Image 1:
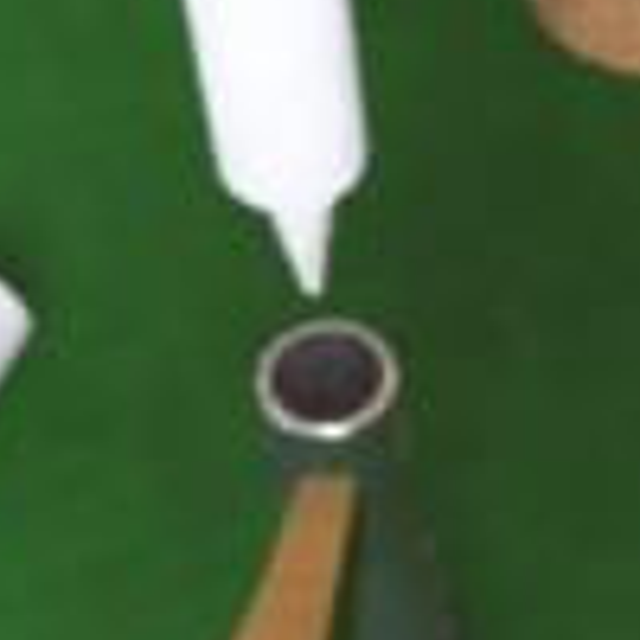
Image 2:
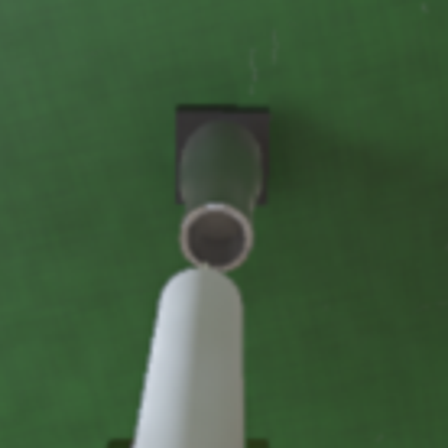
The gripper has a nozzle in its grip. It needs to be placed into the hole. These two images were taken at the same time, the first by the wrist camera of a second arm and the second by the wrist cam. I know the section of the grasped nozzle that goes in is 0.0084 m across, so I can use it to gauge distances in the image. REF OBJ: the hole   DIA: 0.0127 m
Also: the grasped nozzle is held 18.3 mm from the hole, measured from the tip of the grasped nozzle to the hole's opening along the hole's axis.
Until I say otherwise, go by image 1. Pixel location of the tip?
(313,289)
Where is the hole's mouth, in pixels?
(326,375)
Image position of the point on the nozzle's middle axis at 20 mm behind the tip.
(294,163)
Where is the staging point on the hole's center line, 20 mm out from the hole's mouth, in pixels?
(308,264)
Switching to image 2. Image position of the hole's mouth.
(216,239)
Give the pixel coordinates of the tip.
(204,267)
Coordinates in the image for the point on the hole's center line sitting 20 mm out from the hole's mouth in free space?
(214,269)
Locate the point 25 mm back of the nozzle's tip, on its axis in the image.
(200,313)
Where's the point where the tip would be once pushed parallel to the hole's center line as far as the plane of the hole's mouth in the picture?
(207,240)
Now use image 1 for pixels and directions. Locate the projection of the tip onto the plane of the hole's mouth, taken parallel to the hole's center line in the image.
(329,389)
